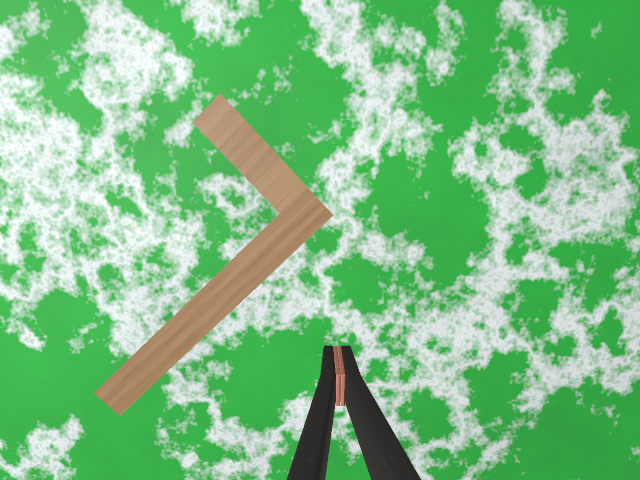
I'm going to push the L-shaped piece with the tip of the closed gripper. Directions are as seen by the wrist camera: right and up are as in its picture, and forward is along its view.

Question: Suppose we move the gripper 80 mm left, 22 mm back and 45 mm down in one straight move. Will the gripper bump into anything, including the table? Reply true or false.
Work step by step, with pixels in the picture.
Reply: Path of the gripper's tip: (337, 359) to (175, 475)
Height above the table: 8 mm to 35 mm
Nothing is in the way.
Answer: false

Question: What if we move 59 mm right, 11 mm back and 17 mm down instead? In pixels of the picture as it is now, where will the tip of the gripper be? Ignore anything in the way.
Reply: (450, 402)

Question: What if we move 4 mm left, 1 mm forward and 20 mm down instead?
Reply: (330, 391)

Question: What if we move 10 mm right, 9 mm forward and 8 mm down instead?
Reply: (352, 365)
